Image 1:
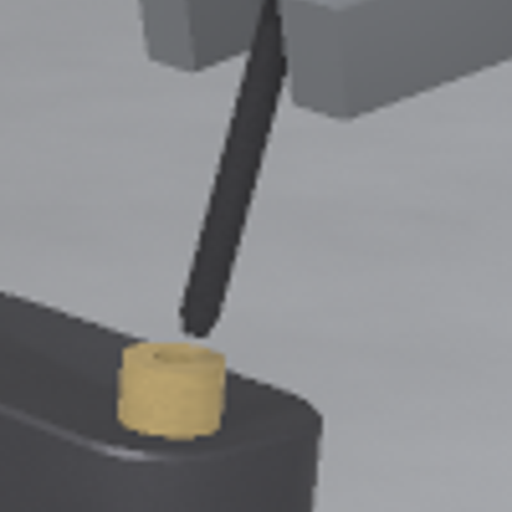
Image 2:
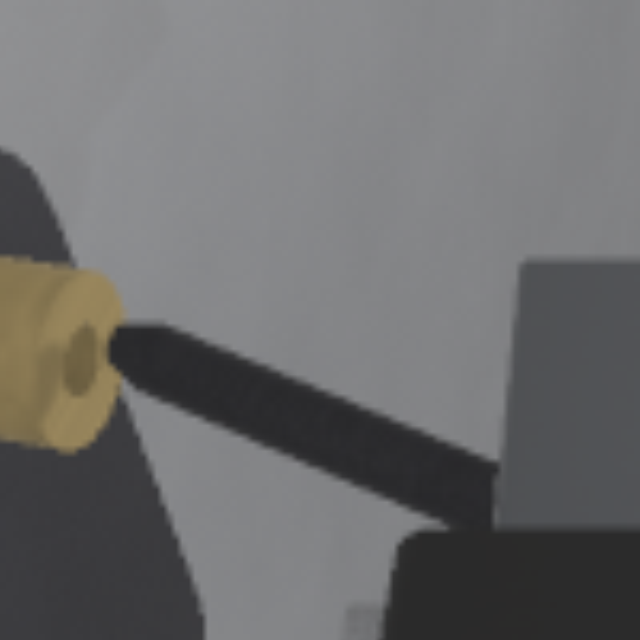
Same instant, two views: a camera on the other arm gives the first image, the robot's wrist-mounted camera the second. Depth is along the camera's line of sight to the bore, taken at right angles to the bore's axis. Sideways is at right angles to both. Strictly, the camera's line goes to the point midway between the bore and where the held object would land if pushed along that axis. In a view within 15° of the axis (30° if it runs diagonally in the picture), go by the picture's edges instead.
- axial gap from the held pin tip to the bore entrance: 3.6 mm
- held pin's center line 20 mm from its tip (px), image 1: (237, 175)
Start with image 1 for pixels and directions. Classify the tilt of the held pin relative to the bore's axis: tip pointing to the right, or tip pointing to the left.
left
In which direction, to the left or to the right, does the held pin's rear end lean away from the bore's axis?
right
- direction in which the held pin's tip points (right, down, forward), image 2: [-0.87, -0.36, 0.33]
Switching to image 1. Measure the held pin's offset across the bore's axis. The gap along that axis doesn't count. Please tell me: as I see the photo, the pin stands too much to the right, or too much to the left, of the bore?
Too much to the right
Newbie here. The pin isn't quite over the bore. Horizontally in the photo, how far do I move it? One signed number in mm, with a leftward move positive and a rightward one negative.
+2.0 mm
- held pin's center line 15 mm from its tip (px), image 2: (310, 425)
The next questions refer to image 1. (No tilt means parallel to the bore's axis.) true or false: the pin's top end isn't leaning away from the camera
false
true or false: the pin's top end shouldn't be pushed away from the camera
true
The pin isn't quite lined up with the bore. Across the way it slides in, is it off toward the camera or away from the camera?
toward
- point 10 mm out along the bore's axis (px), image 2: (221, 385)
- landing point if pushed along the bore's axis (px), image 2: (70, 336)
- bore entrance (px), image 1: (174, 357)
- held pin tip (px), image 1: (193, 334)
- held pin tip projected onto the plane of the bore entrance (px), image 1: (191, 362)
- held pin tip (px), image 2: (121, 344)
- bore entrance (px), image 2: (82, 361)
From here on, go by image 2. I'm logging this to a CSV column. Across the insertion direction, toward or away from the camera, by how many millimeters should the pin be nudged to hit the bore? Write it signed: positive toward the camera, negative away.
-2.1
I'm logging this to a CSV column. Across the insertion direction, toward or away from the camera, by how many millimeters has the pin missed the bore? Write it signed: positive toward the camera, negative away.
2.1
